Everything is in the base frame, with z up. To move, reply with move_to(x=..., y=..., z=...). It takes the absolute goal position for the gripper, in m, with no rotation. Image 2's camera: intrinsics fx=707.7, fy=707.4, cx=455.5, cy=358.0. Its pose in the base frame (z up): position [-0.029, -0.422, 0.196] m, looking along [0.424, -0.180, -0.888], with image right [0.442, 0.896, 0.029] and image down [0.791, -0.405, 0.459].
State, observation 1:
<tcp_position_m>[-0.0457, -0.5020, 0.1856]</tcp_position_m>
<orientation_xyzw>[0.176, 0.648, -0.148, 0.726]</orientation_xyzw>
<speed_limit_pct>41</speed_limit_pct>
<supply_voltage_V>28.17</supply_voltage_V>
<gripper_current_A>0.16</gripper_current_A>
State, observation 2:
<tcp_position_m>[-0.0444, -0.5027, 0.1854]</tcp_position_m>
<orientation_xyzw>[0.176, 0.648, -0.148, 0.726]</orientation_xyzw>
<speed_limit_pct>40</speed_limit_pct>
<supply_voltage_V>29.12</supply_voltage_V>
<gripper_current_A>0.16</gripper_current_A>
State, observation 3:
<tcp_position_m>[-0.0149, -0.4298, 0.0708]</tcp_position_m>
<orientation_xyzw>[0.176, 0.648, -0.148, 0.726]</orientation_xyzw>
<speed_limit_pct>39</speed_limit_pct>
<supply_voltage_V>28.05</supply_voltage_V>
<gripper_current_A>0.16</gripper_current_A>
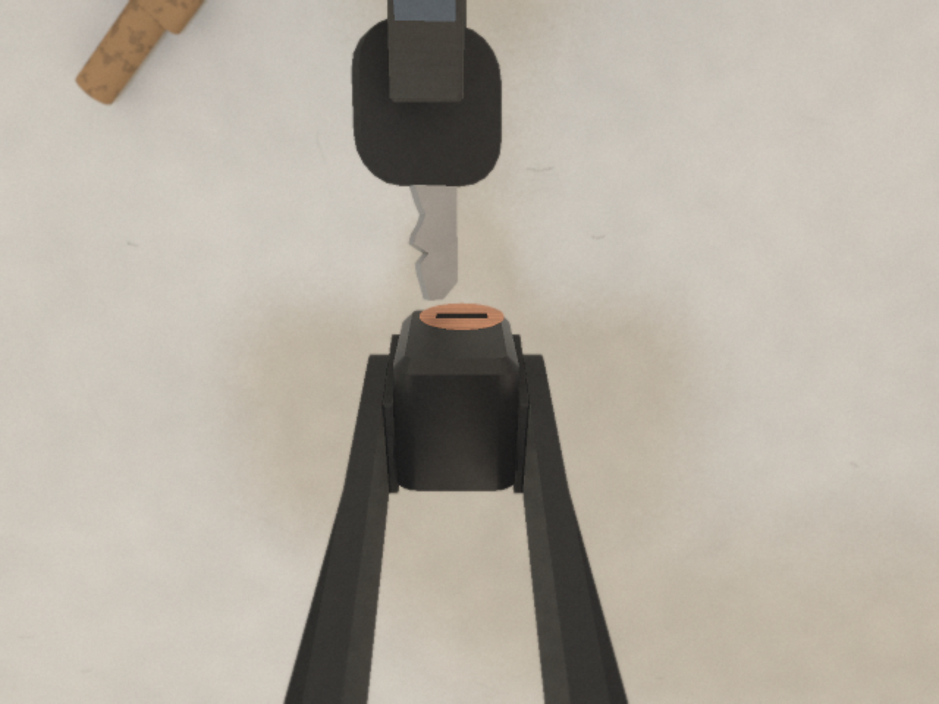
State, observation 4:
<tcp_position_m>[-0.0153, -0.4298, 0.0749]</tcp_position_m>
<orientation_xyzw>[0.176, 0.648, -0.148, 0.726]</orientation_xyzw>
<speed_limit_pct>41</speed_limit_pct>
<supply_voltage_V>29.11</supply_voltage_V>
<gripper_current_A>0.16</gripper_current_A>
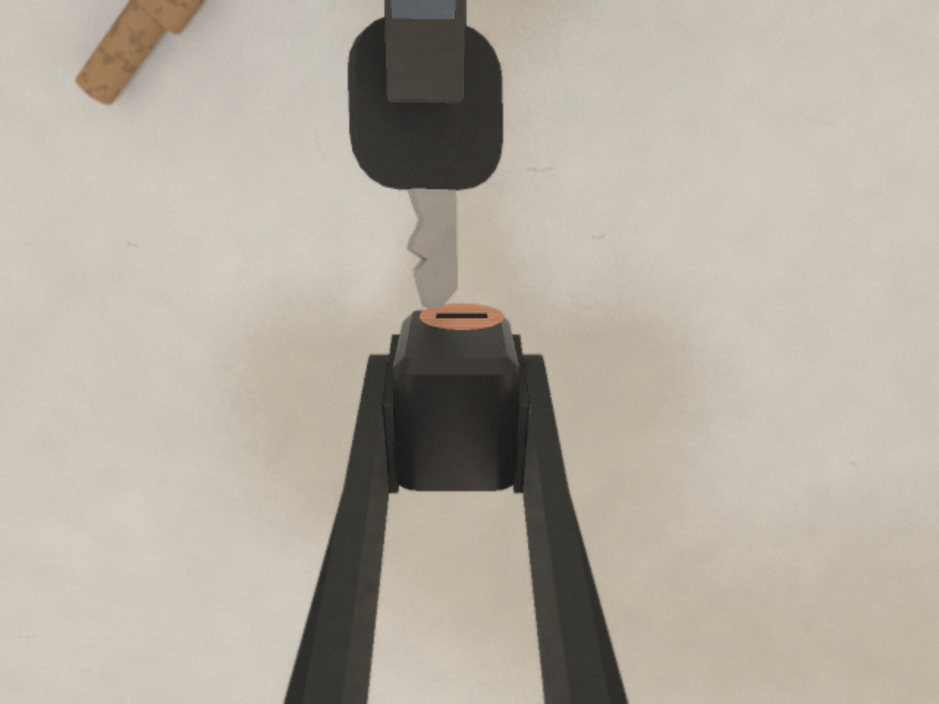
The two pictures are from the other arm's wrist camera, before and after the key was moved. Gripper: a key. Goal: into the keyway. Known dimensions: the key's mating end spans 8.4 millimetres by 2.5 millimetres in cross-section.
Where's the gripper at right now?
[-0.0153, -0.4298, 0.0749]
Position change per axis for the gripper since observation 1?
[0.0304, 0.0722, -0.1107]
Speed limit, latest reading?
41%
